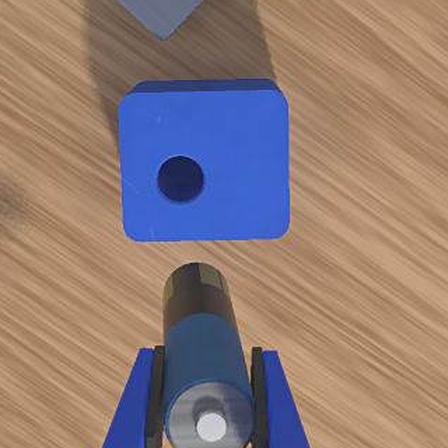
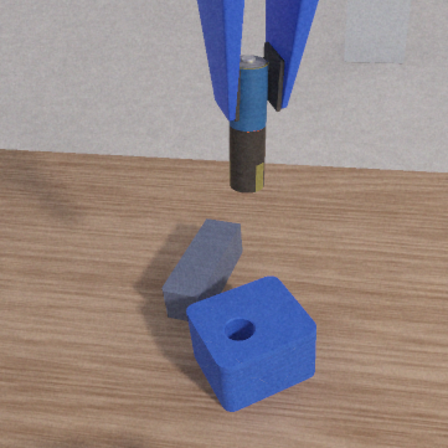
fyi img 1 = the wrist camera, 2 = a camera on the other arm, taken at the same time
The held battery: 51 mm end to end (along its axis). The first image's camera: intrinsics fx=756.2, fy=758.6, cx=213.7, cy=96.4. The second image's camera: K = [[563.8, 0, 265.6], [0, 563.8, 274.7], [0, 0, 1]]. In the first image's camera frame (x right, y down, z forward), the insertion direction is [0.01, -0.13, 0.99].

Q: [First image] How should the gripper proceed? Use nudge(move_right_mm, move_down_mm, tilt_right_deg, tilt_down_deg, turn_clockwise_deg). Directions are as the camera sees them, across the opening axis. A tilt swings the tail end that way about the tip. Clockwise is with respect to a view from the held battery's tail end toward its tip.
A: nudge(-7.6, -4.4, -4, 0, 0)
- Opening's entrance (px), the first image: [180, 179]
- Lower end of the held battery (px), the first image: [196, 293]
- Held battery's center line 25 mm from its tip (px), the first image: [202, 346]
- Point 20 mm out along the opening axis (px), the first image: [177, 195]
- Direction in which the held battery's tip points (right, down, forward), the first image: [-0.07, -0.14, 0.99]
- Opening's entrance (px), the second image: [239, 328]
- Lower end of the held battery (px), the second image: [246, 184]
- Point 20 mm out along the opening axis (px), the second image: [236, 300]
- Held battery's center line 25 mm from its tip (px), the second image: [247, 127]
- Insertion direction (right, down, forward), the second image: [0.04, 0.75, 0.66]
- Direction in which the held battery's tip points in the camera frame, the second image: [-0.03, 0.77, 0.64]
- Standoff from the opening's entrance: 86 mm
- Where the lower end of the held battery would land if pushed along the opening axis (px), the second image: [256, 328]
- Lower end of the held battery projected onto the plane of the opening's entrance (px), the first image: [203, 192]
